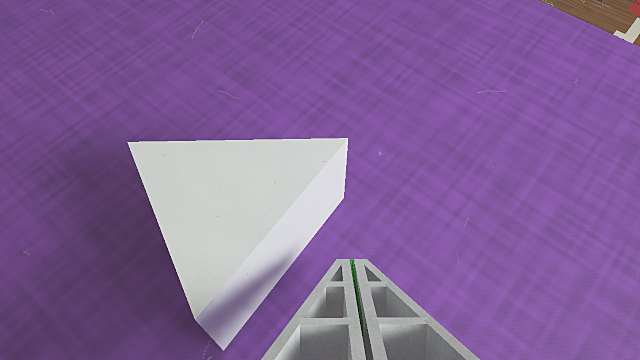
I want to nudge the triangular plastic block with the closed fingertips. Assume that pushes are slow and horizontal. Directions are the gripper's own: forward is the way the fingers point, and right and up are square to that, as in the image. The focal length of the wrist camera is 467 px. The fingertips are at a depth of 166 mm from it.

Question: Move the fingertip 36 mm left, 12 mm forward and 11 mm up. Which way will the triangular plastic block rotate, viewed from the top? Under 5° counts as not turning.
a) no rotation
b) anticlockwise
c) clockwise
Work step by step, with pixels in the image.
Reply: The push goes from (351, 269) to (253, 228).
In the image, it goes mostly left.
The center of mass is at (236, 220).
The push's line passes through the center of mass.
Pushing left, through the center of mass, slides it with almost no turn.
Answer: a

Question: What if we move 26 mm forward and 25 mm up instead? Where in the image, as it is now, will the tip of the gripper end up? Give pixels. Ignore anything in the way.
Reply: (348, 181)

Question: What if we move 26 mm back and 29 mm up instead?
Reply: (358, 220)

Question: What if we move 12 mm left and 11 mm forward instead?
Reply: (319, 255)
